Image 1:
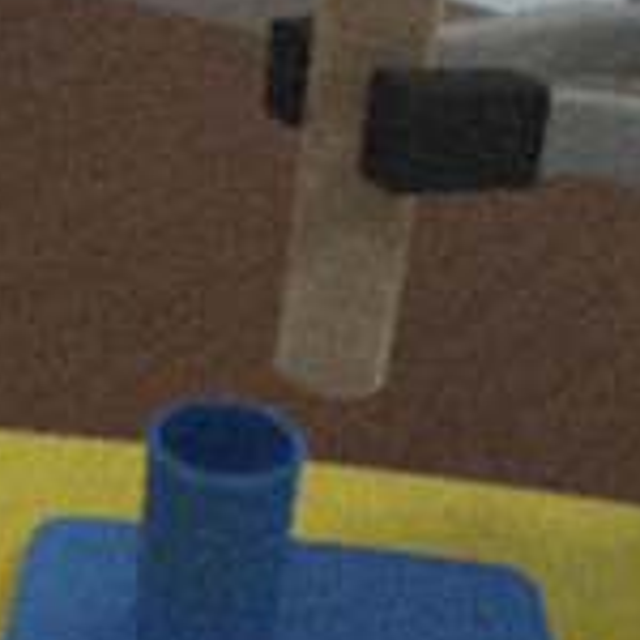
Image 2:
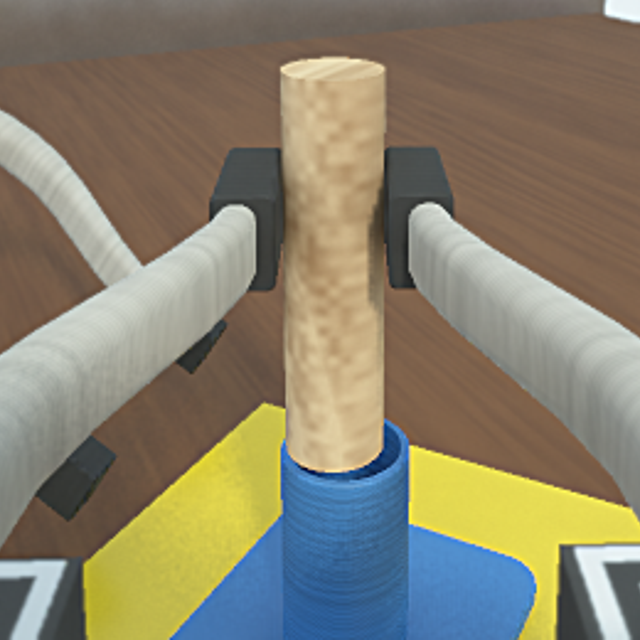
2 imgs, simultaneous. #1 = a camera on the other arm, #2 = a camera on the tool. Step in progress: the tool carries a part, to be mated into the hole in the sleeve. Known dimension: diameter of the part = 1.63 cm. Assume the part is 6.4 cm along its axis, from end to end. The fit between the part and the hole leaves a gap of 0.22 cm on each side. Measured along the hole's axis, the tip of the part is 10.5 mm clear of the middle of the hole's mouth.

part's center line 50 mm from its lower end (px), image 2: (333, 155)
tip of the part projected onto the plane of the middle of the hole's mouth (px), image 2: (334, 499)
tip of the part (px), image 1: (329, 369)

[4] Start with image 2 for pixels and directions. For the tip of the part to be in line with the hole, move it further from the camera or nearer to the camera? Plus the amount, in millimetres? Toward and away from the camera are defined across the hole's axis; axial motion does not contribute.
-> further, 15 mm

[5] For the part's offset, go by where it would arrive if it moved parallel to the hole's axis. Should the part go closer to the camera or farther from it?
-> Farther
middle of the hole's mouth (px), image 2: (345, 445)
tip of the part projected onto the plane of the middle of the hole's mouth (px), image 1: (320, 428)
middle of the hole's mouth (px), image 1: (226, 437)
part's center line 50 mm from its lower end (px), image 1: (374, 45)
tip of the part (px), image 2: (334, 442)
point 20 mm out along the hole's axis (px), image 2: (345, 345)

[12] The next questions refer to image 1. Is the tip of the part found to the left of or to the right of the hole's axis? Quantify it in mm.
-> right, 14 mm

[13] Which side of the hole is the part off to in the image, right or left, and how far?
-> Right, 14 mm

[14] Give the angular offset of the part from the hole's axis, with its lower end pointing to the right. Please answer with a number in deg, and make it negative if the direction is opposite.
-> 0

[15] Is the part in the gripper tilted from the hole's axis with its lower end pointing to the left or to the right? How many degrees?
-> 0 deg
